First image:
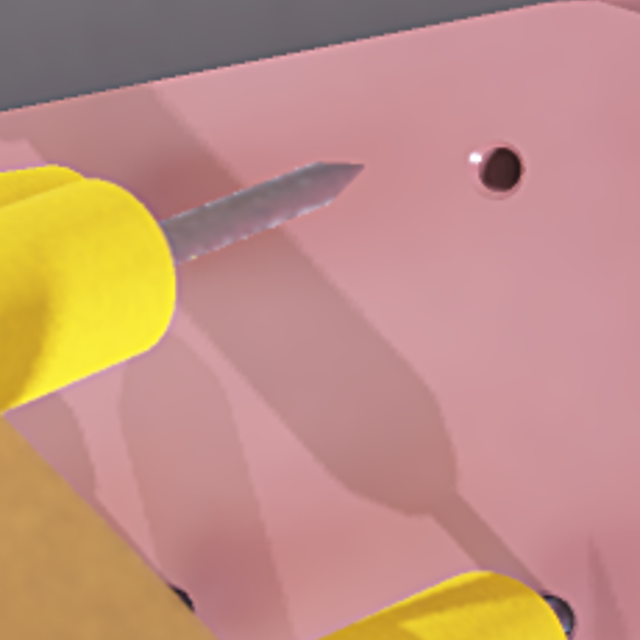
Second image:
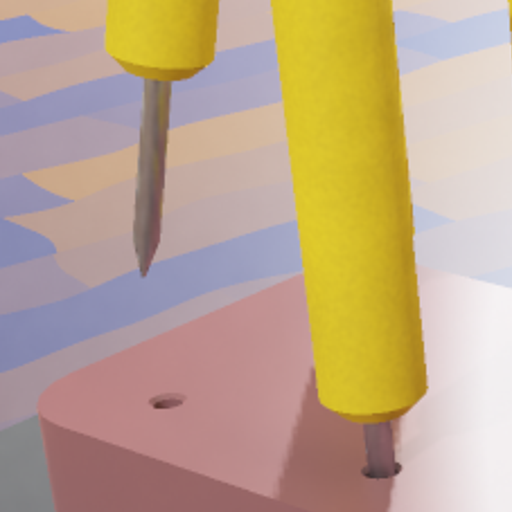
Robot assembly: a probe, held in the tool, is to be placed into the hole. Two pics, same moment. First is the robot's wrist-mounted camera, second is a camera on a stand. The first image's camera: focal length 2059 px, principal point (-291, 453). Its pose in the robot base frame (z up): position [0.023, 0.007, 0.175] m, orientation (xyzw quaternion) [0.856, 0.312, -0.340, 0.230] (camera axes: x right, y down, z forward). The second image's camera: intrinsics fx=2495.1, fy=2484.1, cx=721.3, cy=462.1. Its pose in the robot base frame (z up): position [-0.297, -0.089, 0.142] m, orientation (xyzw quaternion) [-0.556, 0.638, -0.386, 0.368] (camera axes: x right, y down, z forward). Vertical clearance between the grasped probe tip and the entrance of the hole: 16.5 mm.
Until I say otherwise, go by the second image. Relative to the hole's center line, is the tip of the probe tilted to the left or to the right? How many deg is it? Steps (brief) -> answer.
Tip at (143, 276)
30 mm back along its center line: (162, 18)
If it were straight, that would be at (104, 17)
The difference has a component of 57.2 px to the right
At about 9.51 px/mm, that's 57.2 / 9.51 = 6.0 mm
Its tail end leans asin(6.0 / 30) = 12° that way, so its tip points to the left
Final answer: left, 12°

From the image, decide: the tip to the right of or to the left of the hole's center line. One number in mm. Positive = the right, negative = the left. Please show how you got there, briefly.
Tip at (143, 276), hole at (167, 400)
Gap along the axis ≈ 16.5 mm
Pushed straight in, it lands at (163, 409)
Its miss has a component of 5.2 px to the left
Scale that way ≈ 8.84 px/mm
Offset = 5.2 / 8.84 = 0.6 mm
Final answer: -0.6

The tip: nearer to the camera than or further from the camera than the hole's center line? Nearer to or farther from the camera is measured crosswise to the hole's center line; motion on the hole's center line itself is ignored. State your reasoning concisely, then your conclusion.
The second image: tip at (143, 276), hole at (167, 400)
The first image: tip at (361, 167), hole at (496, 170)
Let g be the gap along the axis, d the offset away from the second image's camera, and s the offset to the right in the second image
s ≈ -0.6 mm
In the second image it looks 14.2 mm out along the axis: 0.92 g + 0.39 d = 14.2
In the first image it looks 8.6 mm out along the axis: 0.45 g - 0.67 d + 0.59 s = 8.6
Solving: g = 16.4 mm, d = -2.3 mm
Final answer: nearer

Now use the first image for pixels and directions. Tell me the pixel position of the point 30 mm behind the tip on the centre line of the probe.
(63, 284)

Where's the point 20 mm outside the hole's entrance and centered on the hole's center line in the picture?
(358, 196)

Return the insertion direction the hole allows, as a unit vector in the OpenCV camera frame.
[0.73, -0.18, 0.66]

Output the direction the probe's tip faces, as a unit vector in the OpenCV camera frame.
[0.79, -0.32, 0.53]

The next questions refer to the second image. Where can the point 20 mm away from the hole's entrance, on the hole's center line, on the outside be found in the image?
(143, 239)

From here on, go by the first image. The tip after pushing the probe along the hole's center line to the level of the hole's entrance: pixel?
(474, 147)
